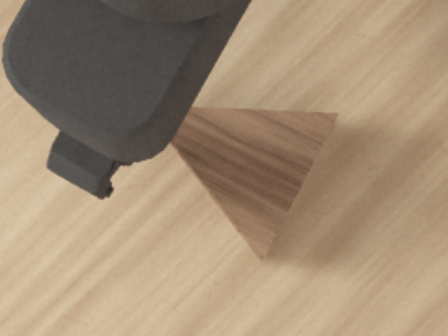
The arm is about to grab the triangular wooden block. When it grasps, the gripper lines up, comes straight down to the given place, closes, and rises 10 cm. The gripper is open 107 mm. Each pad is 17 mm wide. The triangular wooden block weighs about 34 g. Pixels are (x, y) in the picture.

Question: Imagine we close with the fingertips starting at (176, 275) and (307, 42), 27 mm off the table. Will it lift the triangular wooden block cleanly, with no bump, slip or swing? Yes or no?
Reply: No
